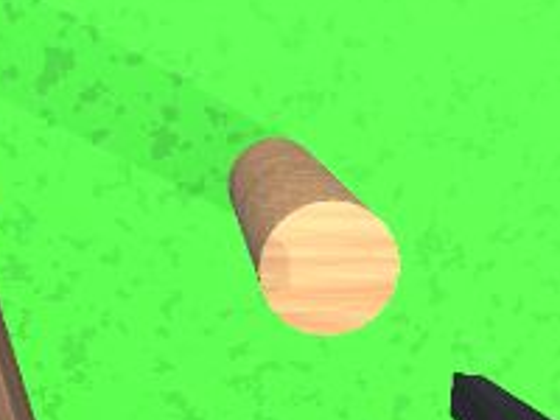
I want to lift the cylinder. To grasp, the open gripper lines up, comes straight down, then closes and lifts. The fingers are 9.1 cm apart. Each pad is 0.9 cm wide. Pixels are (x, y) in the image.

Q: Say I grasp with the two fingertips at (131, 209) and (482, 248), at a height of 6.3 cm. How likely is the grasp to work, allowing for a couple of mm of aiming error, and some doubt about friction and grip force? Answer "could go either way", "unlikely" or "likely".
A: likely
